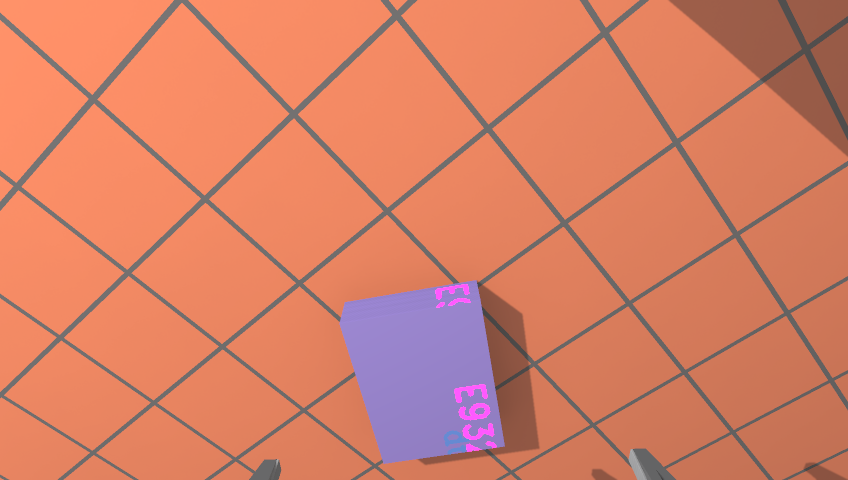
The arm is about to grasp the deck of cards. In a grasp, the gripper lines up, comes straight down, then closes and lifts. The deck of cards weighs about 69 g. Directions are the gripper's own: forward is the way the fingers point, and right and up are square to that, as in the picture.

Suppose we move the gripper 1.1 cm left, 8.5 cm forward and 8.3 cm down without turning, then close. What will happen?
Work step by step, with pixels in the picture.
Open fingertips: (326, 441) and (516, 435)
Their height above the table: 1.3 cm
Way in: clear.
The fingers overlap it by 0.4 cm from their tips.
Width at the pads: 5.9 cm
Once gripped, the pads press on it head-on.
Weight: about 69 g
Center of mass: (427, 376), 3.5 cm horizontally from the middle of where it's gripped
The pads can hold that.
Answer: It's held firmly, and lifts cleanly.

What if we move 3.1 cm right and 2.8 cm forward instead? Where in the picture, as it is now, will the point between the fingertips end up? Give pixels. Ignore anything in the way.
(546, 384)

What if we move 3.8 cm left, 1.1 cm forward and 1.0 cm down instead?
(324, 455)
